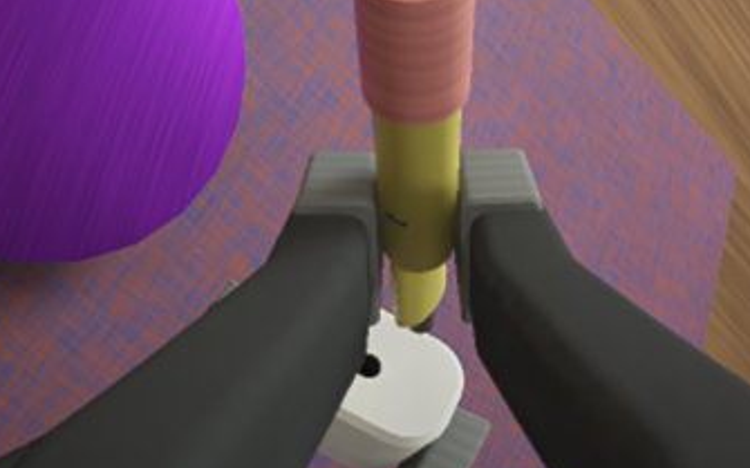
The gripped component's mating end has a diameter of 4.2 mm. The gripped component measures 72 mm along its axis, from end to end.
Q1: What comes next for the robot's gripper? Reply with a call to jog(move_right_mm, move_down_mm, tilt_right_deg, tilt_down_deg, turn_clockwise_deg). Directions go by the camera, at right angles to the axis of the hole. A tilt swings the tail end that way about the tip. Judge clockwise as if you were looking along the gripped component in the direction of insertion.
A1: jog(-4.4, 3.5, 20, -1, 0)
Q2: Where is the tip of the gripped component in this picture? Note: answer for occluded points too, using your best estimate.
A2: x=420, y=322
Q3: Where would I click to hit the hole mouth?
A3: x=367, y=365
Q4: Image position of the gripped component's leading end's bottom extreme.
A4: x=420, y=334
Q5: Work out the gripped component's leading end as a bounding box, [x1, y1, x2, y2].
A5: [406, 310, 434, 334]
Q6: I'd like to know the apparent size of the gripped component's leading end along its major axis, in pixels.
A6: 28 px
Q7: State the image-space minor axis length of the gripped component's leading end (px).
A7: 24 px
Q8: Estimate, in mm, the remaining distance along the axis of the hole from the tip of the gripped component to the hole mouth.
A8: 12.7 mm
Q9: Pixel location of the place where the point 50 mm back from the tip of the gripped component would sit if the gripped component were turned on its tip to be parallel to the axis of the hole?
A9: x=578, y=133
